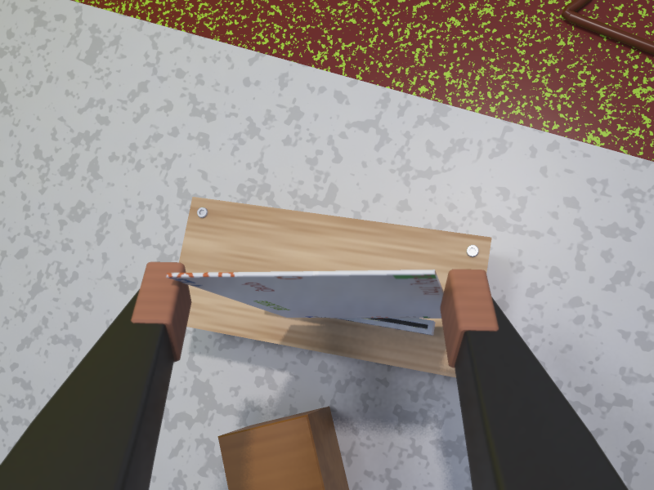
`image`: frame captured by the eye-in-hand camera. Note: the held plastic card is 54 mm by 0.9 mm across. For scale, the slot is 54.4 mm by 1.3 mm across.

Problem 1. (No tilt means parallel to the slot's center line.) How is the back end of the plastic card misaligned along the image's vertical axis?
Tilted up

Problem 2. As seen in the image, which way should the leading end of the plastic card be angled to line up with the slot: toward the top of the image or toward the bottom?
top

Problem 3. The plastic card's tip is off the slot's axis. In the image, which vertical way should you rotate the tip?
Up

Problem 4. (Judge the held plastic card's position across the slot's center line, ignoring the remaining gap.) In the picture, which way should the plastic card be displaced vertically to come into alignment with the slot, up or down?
Up

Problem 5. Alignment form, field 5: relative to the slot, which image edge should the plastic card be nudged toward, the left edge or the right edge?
Left edge

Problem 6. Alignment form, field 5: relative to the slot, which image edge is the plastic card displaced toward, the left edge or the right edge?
Right edge

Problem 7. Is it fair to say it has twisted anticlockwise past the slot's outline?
Yes

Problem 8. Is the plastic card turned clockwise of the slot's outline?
No.

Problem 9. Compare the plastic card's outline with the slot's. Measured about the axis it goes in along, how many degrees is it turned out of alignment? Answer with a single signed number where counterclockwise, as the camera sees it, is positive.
+9 degrees
